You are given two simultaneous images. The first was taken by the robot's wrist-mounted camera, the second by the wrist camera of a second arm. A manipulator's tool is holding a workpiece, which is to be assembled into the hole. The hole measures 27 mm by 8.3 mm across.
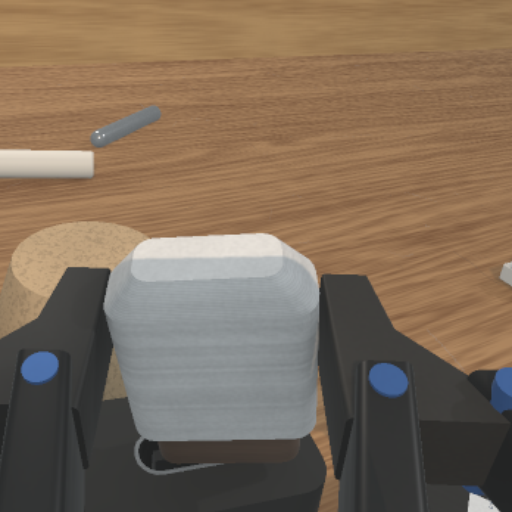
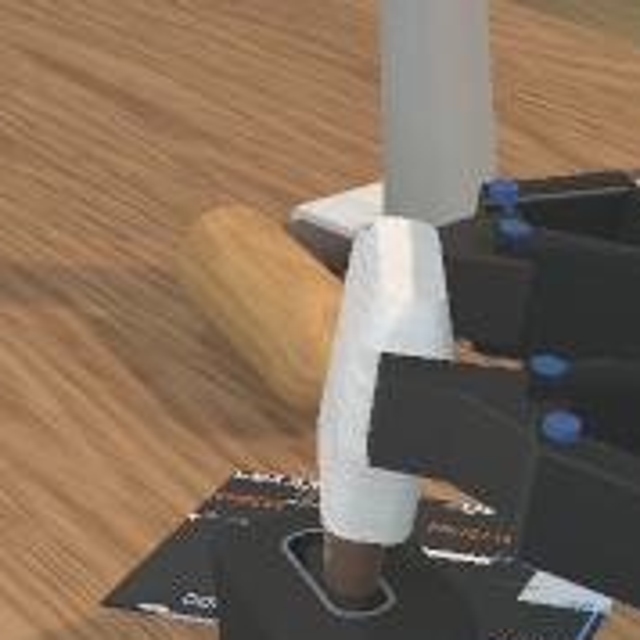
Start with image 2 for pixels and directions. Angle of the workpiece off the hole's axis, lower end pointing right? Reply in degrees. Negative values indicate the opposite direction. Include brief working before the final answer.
Lower end at (348, 541)
30 mm back along its center line: (385, 374)
If it were straight, that would be at (334, 354)
The difference has a component of 48.7 px right
At about 7.16 px/mm, that's 48.7 / 7.16 = 6.8 mm
Its top leans asin(6.8 / 30) = 13° that way, so its lower end points left
Answer: -13
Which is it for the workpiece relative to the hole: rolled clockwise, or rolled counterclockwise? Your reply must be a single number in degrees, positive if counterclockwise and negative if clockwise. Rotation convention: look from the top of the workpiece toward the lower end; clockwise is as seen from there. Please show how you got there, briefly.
Across its lower end, its midline runs from (323, 538) to (374, 544)
Matched to the hole, that would run from (324, 543) to (372, 539)
So it's rolled about 18° clockwise
Answer: -18
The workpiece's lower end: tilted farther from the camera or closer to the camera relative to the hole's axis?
Farther
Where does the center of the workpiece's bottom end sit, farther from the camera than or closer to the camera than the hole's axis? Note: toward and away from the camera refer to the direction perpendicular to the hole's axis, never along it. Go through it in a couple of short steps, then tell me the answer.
Image 2: lower end at (348, 541), hole at (337, 571)
Image 1: lower end at (229, 443), hole at (207, 443)
Let g be the gap along the axis, d the offset away from image 2's camera, and s the offset to the right in image 2
s ≈ 2.0 mm
In image 2 it looks 4.3 mm out along the axis: 0.88 g + 0.48 d = 4.3
In image 1 it looks 4.0 mm across the axis (right is positive): 1.0 d + 0.08 s = 4.0
Solving: g = 2.8 mm, d = 3.8 mm
Answer: Farther
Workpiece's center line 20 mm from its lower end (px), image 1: (221, 378)
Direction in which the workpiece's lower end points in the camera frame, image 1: [0.10, 0.82, 0.57]
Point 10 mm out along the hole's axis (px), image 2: (332, 510)
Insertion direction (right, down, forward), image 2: [-0.01, 0.86, 0.52]
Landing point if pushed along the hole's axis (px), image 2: (350, 557)
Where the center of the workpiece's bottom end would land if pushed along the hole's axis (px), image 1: (227, 454)
